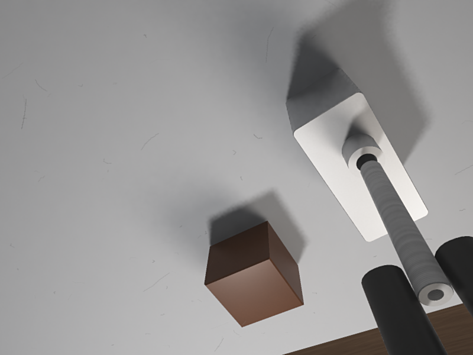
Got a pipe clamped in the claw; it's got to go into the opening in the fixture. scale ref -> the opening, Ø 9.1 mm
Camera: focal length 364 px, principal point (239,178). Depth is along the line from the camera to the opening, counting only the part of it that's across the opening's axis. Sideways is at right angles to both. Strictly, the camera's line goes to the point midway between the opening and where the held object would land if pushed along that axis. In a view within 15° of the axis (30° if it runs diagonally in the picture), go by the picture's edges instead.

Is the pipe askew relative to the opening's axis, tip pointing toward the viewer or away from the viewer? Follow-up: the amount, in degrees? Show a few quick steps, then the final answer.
Tip at (371,170)
50 mm back along its center line: (410,247)
If it were straight, that would be at (417,249)
The difference has a component of 4.7 px toward the viewer
At about 2.46 px/mm, that's 4.7 / 2.46 = 1.9 mm
Its back end leans asin(1.9 / 50) = 2° that way, so its tip points away from the viewer
Final answer: away, 2°
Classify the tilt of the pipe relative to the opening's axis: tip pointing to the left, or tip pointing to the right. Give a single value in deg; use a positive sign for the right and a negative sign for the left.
+1
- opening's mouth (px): (366,162)
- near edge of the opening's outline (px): (362,155)
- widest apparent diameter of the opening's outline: 22 px
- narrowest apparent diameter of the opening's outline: 18 px
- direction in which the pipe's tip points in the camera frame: [0.07, -0.49, 0.87]
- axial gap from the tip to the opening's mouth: 6.4 mm
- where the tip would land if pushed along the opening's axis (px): (366,162)
